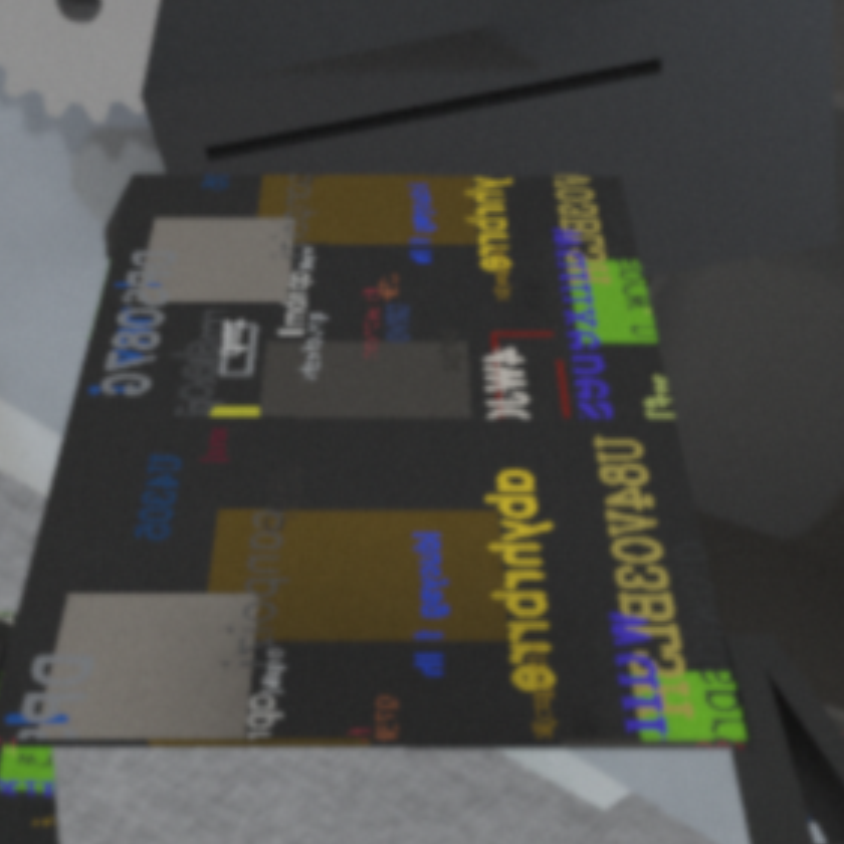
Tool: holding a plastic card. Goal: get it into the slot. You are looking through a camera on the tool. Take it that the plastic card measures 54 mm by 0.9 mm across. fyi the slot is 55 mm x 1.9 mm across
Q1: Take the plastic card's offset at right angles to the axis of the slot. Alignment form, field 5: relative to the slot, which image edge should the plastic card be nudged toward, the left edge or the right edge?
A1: Right edge
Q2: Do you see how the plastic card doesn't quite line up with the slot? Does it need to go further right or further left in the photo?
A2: It needs to go further right.
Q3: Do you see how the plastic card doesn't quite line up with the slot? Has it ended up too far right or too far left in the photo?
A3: It's ended up too far left.
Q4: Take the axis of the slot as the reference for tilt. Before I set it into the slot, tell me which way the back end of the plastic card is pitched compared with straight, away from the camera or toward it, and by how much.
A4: Toward the camera by 2°
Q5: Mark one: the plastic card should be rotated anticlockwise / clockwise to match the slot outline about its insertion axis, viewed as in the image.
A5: anticlockwise
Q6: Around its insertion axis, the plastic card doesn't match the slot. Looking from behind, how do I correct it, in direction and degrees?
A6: Counter-clockwise by 12°
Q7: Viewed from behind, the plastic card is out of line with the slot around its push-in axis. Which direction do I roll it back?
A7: Counterclockwise
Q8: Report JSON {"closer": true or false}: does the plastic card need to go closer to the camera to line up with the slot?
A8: {"closer": false}
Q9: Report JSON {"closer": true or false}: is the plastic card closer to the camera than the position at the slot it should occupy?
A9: {"closer": true}
